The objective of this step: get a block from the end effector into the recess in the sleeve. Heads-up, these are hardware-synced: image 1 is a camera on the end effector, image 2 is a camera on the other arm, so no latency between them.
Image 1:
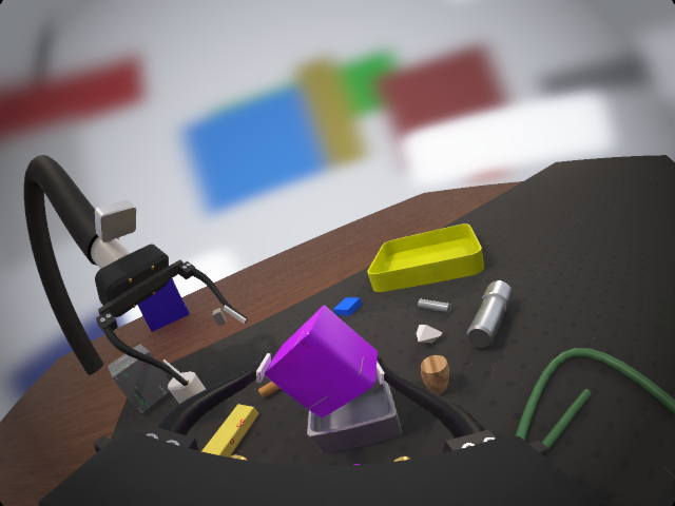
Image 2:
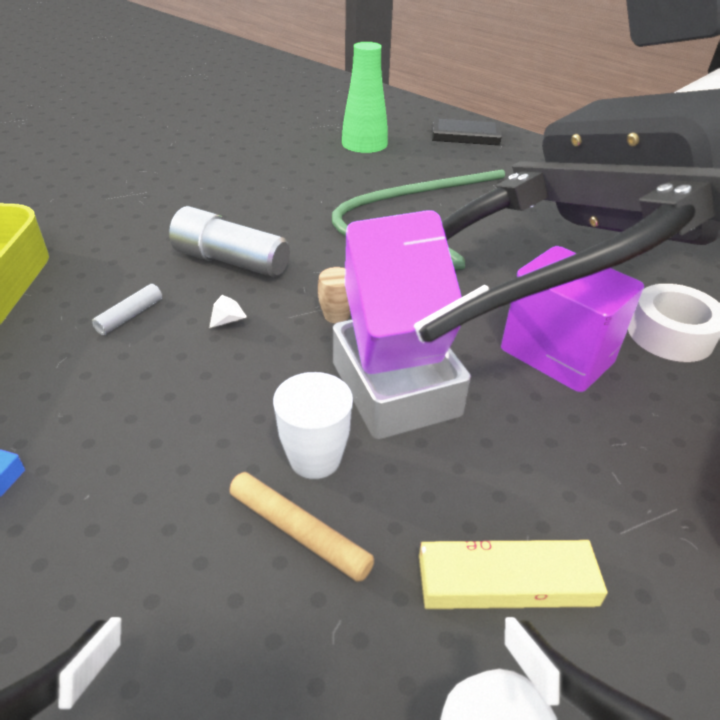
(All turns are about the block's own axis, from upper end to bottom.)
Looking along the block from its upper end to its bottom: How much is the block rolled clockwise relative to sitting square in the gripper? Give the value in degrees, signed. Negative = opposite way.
20
